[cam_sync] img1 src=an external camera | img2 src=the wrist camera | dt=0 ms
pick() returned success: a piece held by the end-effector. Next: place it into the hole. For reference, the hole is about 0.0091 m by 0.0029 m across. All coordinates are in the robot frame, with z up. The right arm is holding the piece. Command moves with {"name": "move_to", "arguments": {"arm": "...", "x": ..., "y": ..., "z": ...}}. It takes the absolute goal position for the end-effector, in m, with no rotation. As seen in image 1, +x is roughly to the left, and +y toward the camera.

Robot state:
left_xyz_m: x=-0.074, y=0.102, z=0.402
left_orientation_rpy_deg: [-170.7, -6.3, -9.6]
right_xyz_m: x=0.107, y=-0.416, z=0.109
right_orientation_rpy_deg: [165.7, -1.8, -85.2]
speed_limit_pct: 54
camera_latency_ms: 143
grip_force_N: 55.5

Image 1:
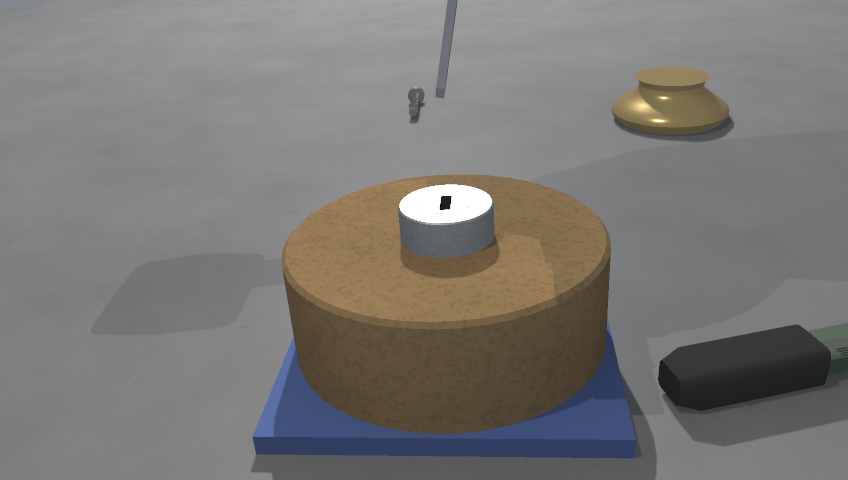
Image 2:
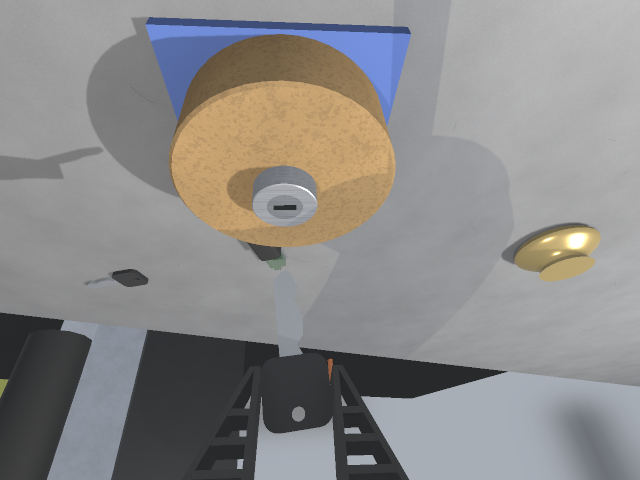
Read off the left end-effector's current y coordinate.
0.102
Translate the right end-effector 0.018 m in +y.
{"name": "move_to", "arguments": {"arm": "right", "x": 0.107, "y": -0.398, "z": 0.109}}
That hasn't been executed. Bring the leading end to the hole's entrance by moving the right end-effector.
{"name": "move_to", "arguments": {"arm": "right", "x": 0.107, "y": -0.416, "z": 0.079}}
